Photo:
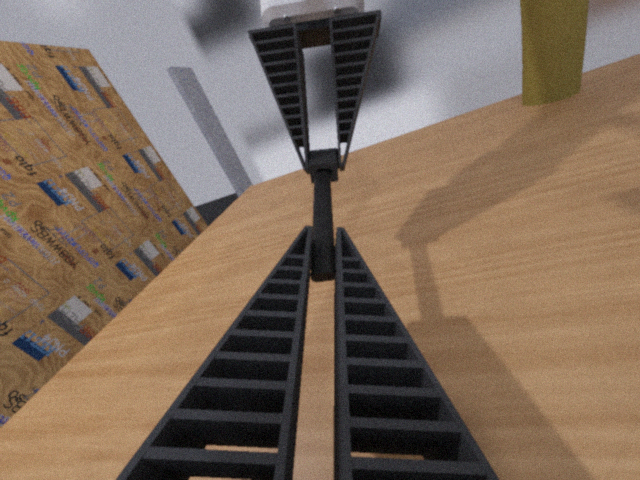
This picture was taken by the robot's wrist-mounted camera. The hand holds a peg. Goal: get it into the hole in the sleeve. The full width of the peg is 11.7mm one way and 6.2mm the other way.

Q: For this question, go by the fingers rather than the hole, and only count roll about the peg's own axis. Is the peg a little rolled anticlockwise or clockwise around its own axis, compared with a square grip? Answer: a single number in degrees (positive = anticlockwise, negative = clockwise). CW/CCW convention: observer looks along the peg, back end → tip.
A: 14
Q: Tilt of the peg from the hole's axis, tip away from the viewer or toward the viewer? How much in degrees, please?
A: 1° toward
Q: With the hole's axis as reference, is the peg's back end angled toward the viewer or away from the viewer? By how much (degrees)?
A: 1° away
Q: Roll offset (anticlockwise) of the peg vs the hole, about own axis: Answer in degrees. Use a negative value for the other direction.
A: 5
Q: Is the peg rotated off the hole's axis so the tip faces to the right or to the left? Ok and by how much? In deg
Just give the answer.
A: 2° left
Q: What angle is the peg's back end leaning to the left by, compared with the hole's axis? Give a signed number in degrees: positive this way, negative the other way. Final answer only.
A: -2
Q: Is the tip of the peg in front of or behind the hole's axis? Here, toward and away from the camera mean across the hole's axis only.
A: behind
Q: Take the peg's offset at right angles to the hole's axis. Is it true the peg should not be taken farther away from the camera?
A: Yes
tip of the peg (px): (322, 175)
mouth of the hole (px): (323, 173)
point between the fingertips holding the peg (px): (323, 240)
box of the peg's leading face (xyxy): [314, 170, 330, 180]
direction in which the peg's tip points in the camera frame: [-0.01, -0.68, 0.73]
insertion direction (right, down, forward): [0.03, -0.66, 0.75]
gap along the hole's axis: 0.4 mm
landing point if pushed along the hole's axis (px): (322, 175)
